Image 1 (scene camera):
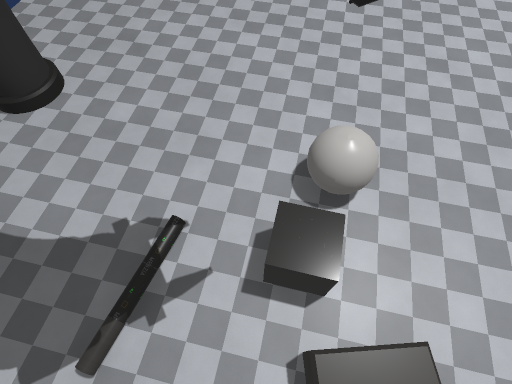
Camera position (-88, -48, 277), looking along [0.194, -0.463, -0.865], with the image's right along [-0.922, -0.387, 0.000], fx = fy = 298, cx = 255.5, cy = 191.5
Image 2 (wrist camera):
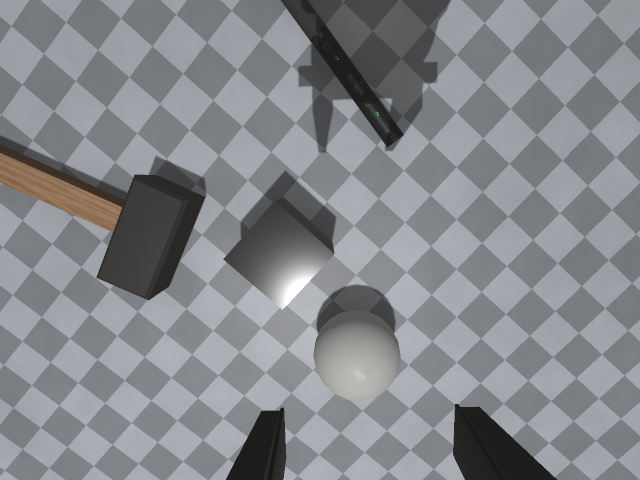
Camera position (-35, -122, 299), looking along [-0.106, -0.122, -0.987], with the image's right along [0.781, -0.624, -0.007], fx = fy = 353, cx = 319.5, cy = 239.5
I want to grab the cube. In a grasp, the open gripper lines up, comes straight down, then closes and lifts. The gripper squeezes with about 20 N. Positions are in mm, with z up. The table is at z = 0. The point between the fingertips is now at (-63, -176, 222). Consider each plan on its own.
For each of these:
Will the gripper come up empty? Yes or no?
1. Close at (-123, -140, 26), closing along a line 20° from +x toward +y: Yes
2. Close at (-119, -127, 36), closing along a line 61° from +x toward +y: Yes
